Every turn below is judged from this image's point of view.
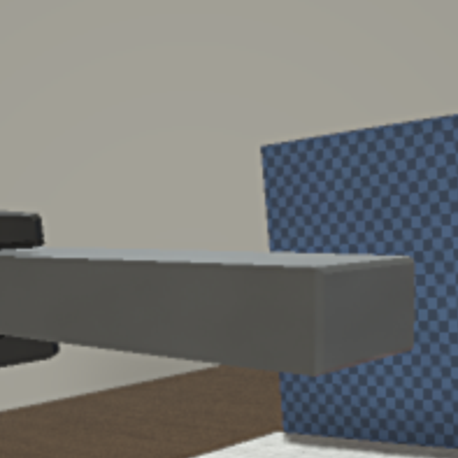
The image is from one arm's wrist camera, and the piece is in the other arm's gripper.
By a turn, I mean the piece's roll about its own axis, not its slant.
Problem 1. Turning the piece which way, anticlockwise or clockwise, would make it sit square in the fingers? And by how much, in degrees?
8° anticlockwise
